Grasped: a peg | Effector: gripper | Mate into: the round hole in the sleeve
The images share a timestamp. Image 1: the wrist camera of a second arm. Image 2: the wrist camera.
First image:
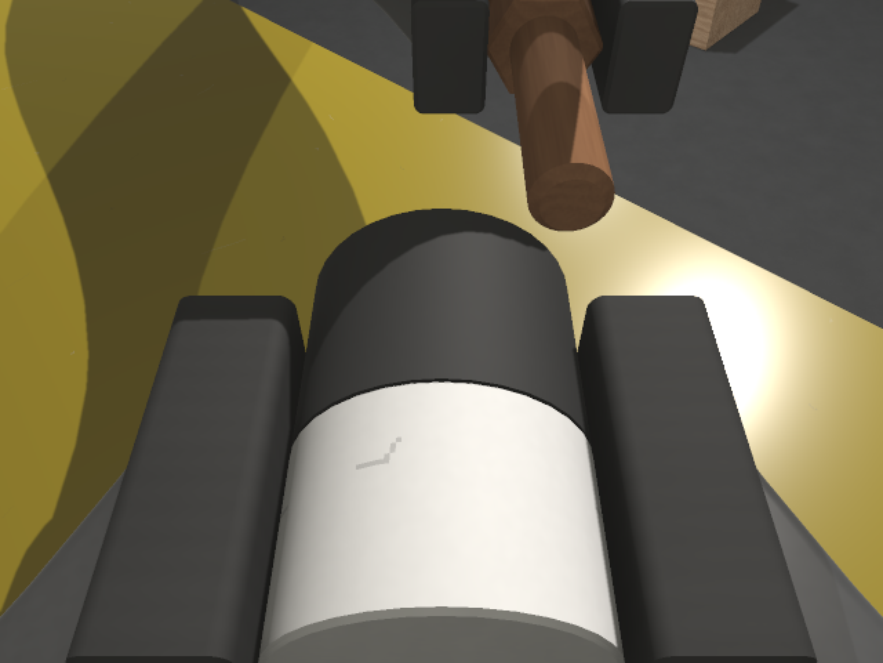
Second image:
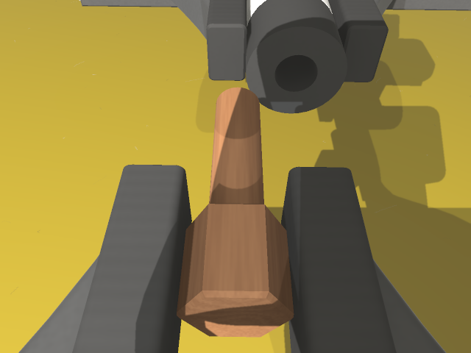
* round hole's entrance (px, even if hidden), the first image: [441, 306]
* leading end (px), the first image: [572, 205]
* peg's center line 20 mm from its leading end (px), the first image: [550, 83]
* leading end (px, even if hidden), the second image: [237, 102]
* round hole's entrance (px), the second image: [296, 74]
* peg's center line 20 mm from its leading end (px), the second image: [236, 187]
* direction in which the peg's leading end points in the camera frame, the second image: [0.01, -0.74, 0.67]
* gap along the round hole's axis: 11 mm
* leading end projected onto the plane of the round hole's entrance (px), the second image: [238, 68]
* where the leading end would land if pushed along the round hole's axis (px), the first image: [588, 295]
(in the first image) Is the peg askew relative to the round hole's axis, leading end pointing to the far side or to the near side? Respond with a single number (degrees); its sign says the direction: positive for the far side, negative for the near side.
0
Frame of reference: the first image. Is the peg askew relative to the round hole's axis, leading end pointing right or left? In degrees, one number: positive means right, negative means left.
0
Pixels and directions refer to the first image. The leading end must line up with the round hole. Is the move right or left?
left
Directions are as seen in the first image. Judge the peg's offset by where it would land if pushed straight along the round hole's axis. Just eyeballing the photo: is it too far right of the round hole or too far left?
It's too far right.
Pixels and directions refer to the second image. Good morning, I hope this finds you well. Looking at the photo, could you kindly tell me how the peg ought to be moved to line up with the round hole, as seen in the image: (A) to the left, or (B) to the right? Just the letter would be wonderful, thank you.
B
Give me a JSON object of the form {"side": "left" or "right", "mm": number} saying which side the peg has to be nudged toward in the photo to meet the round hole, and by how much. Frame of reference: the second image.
{"side": "right", "mm": 11}
